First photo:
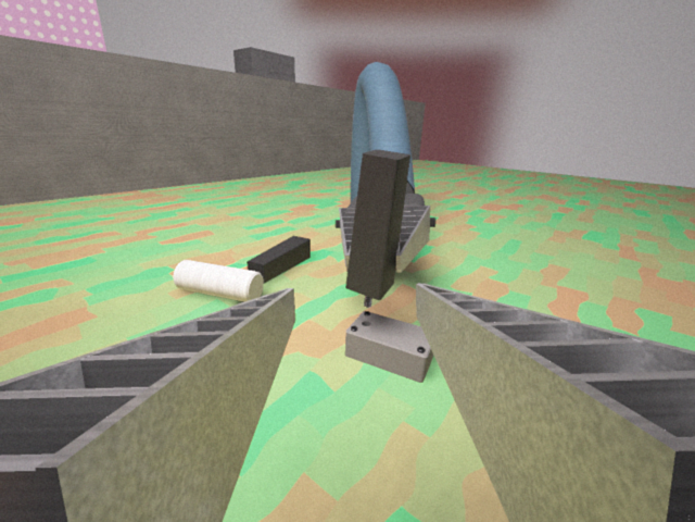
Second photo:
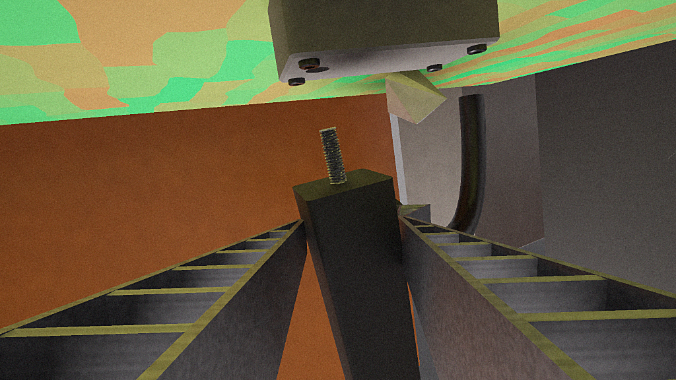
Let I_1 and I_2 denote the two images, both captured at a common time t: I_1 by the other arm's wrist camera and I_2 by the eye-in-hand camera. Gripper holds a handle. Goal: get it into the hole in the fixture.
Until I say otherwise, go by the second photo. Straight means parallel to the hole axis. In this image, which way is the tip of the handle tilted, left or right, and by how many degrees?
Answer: Left, 4 degrees
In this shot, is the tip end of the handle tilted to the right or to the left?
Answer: It's tilted to the left.
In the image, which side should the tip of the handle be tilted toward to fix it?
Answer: Right
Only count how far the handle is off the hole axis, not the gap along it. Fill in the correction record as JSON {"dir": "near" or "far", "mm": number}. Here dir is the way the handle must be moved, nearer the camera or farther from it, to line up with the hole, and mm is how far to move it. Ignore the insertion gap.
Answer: {"dir": "near", "mm": 2.5}
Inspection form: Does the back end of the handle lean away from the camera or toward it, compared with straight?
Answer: The back end leans 5° away from the camera.
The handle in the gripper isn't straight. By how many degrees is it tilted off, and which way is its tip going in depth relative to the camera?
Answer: 5°, tip toward the camera
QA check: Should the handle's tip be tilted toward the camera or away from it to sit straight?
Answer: The tip should be tilted 5° away from the camera.
